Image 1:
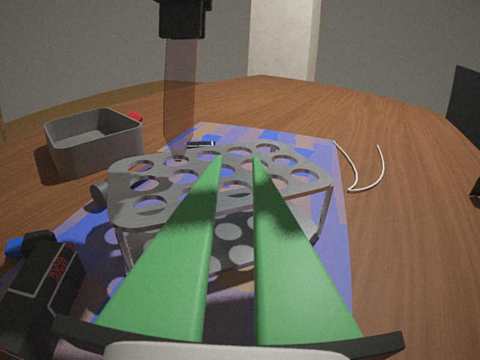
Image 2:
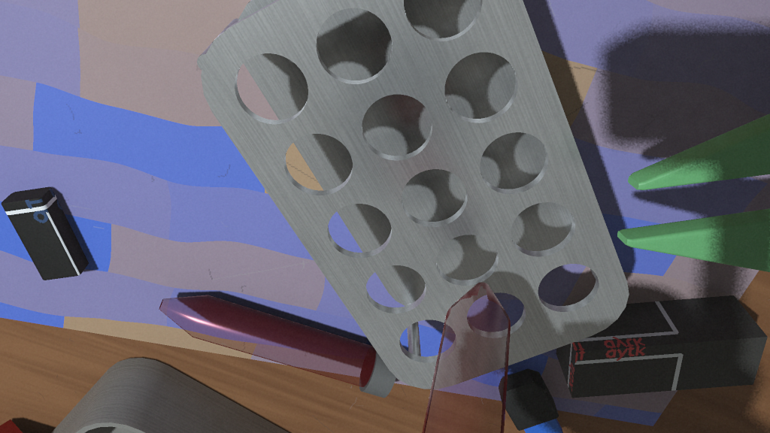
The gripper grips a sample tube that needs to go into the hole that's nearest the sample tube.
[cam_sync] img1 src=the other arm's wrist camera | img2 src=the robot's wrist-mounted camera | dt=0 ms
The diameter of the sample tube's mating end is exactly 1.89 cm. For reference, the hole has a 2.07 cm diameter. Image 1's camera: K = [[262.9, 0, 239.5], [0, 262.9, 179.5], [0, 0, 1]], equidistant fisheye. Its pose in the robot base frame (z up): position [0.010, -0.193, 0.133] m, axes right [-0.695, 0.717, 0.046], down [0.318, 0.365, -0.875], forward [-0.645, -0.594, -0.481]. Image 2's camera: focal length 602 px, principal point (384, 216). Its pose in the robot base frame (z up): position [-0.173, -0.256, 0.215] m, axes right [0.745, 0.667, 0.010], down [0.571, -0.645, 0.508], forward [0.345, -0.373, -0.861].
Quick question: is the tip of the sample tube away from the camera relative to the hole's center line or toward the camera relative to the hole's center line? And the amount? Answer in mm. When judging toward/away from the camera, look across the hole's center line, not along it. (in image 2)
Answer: 3 mm away

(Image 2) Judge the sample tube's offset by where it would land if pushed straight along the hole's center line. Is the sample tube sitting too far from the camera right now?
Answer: Yes

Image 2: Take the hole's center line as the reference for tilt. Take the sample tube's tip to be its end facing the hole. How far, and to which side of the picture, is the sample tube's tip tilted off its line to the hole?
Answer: 13° to the right

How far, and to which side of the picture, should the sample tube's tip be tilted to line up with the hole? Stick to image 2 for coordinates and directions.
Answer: 13° to the left
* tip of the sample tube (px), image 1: (178, 160)
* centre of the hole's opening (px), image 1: (183, 176)
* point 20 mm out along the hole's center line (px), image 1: (181, 147)
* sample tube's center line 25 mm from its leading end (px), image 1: (178, 121)
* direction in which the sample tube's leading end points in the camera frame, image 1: [-0.05, 0.96, 0.27]
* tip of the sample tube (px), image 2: (482, 288)
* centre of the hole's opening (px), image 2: (467, 260)
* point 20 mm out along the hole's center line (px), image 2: (475, 298)
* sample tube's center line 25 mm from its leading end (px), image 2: (475, 341)
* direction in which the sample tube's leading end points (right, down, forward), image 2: [0.22, -0.50, 0.84]
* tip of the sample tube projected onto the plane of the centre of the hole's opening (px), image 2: (476, 265)
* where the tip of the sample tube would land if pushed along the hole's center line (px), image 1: (179, 178)
